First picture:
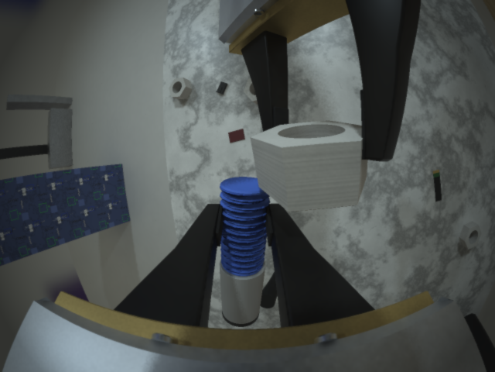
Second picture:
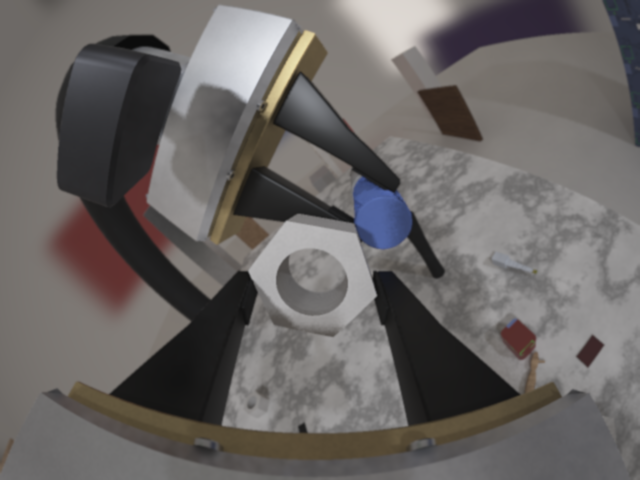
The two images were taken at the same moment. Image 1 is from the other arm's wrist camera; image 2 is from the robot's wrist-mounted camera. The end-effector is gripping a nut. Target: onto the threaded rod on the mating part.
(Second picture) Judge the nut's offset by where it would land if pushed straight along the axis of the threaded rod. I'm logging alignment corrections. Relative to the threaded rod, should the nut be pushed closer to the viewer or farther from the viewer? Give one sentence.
It should be pushed closer to the viewer.
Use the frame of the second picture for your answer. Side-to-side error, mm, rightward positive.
-26.7 mm
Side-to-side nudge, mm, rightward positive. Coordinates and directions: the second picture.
26.7 mm
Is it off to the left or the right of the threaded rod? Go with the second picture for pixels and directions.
left
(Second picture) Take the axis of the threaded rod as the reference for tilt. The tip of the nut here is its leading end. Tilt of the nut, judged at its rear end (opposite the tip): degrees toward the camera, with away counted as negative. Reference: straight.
14°
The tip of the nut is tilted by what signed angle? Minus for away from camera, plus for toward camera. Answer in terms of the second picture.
-14°
